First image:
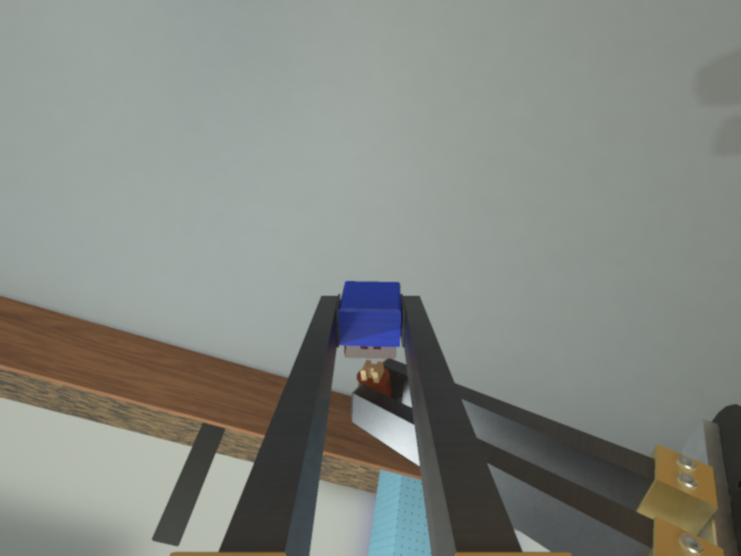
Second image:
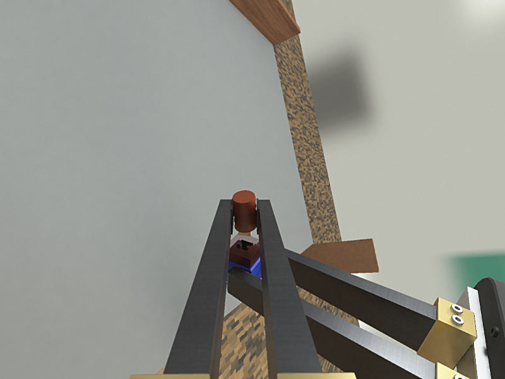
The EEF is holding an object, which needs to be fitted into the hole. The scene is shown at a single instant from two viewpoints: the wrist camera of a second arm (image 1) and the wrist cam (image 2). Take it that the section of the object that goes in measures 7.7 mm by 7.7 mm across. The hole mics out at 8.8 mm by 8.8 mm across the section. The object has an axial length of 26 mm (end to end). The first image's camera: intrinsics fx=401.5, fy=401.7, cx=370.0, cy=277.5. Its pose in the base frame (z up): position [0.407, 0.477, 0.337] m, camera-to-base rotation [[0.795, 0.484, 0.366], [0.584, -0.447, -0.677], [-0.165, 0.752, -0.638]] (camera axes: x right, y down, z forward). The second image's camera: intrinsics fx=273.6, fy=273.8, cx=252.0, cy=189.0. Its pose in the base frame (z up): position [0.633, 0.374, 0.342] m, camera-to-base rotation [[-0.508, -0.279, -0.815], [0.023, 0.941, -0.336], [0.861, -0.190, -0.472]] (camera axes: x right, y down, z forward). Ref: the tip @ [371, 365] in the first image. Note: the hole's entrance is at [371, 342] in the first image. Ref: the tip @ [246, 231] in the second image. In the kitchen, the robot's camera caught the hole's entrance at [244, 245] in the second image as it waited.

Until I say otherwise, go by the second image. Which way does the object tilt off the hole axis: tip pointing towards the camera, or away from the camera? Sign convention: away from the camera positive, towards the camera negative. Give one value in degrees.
5
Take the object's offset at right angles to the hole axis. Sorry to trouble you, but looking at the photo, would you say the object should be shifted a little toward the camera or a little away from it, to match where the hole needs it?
away
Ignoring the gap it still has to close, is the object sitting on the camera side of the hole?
Yes
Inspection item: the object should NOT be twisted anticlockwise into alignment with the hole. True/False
True
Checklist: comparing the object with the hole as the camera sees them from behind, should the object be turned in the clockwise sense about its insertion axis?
Yes
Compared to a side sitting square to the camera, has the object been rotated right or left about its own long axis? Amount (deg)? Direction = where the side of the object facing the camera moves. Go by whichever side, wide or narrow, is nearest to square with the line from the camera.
Hard to tell from this view: somewhere between 23 degrees left and 9 degrees right. I'd look again from closer, or from another side.
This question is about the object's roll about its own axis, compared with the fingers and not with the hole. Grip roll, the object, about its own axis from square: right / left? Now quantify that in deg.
14 degrees left
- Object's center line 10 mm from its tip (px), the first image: [374, 383]
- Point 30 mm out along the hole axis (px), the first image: [371, 395]
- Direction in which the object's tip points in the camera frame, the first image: [-0.10, -0.89, -0.45]
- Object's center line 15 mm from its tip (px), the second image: [244, 212]
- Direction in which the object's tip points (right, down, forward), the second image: [0.04, 0.86, 0.51]
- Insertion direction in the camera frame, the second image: [0.00, 0.90, 0.43]
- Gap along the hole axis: 10.8 mm
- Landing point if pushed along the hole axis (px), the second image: [246, 246]
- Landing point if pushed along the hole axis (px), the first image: [371, 345]
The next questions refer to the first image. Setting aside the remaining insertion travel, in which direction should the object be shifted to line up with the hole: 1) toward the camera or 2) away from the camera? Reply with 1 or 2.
2
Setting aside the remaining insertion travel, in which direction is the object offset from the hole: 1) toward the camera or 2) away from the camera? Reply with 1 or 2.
1
